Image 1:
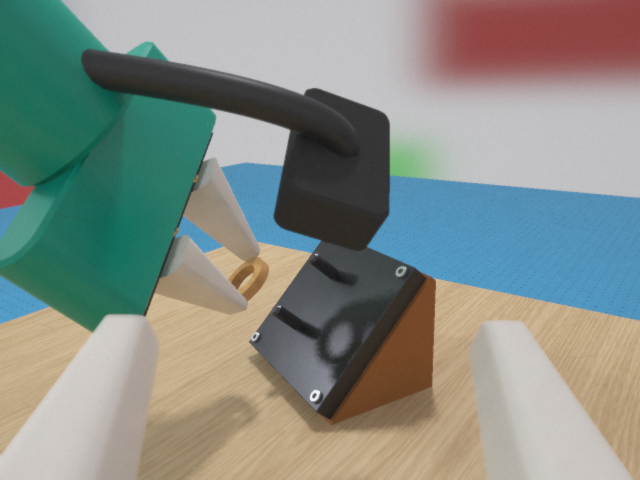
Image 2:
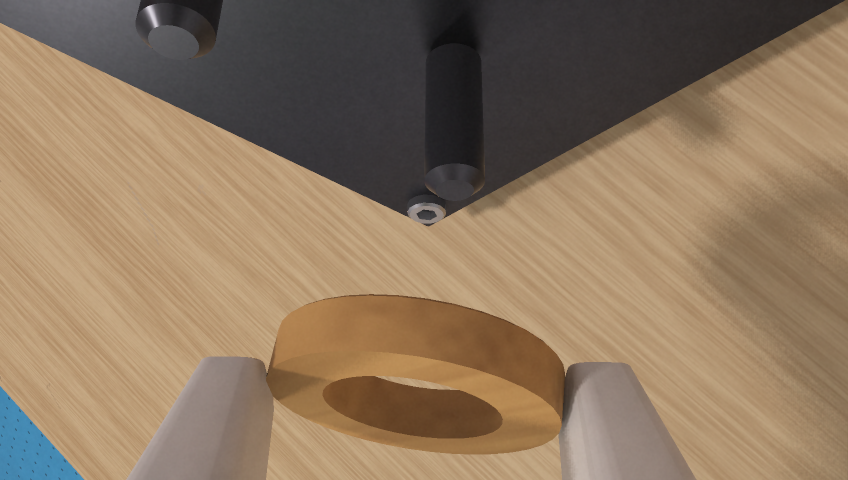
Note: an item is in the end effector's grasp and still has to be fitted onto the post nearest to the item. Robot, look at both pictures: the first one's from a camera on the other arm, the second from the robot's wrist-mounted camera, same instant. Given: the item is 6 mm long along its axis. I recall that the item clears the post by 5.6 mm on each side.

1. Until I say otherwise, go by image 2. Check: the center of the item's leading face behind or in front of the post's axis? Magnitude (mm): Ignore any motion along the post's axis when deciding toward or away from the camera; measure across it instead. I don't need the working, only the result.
In front, 0.2 mm

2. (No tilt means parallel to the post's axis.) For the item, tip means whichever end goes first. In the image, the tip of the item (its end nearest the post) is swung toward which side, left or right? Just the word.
right

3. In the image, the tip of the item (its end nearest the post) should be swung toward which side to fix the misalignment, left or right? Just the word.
left
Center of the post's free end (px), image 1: (274, 308)
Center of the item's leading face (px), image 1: (248, 284)
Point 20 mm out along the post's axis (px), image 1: (248, 291)
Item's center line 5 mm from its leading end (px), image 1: (242, 279)
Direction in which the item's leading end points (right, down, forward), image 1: [0.63, 0.64, 0.44]
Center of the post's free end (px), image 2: (454, 190)
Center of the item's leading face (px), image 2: (420, 358)
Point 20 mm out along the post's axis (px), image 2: (456, 350)
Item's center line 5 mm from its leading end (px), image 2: (413, 403)
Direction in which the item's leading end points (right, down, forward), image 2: [0.15, -0.86, 0.49]
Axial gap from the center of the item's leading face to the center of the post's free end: 20.9 mm
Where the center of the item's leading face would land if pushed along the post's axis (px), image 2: (422, 189)
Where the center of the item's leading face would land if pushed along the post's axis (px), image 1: (275, 303)
